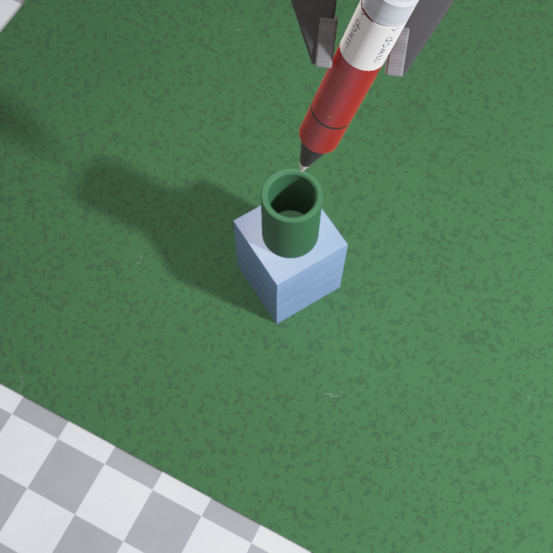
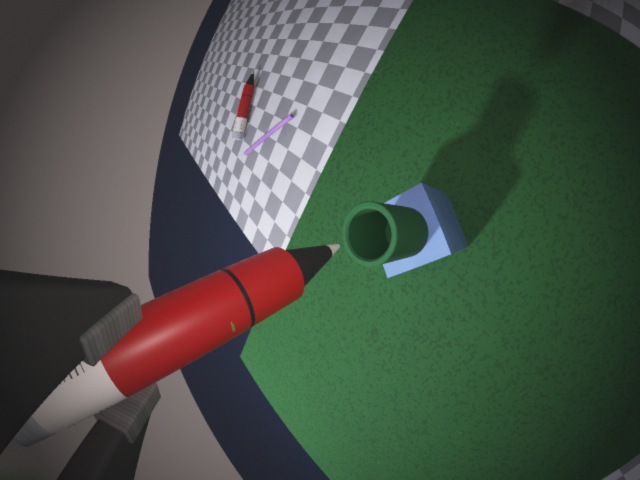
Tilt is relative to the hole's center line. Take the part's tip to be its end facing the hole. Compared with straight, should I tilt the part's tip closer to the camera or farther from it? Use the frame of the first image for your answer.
Farther from the camera.
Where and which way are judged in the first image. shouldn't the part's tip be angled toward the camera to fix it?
no
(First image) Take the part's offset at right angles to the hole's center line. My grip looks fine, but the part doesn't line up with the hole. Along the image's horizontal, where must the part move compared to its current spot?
To the left of it.
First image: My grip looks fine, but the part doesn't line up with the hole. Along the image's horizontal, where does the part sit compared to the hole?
To the right of it.
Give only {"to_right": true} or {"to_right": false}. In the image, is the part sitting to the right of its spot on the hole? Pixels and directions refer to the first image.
{"to_right": true}
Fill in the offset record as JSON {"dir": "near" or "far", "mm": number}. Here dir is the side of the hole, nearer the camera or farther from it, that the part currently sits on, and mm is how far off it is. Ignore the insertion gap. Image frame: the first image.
{"dir": "far", "mm": 1}
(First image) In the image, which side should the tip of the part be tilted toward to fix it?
Right
